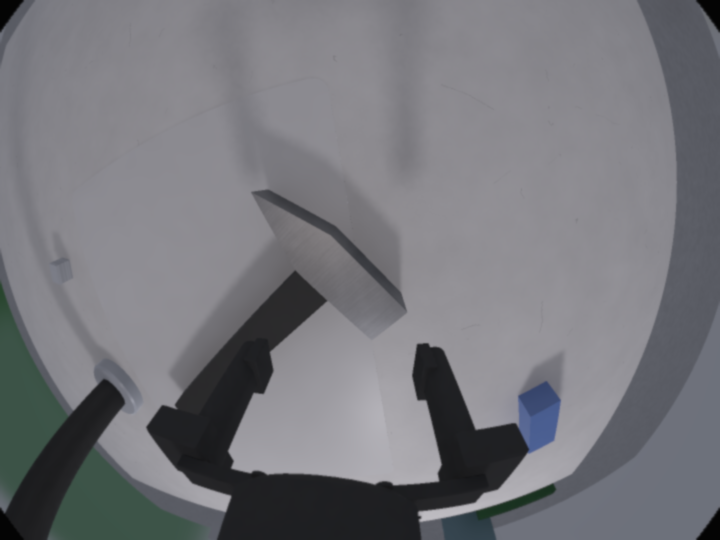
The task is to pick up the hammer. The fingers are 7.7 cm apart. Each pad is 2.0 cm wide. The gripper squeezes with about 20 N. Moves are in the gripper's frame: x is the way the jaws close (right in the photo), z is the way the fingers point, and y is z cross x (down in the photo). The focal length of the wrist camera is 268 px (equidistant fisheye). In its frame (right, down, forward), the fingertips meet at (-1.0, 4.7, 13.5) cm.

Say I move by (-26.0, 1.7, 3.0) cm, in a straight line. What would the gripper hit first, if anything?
Nothing
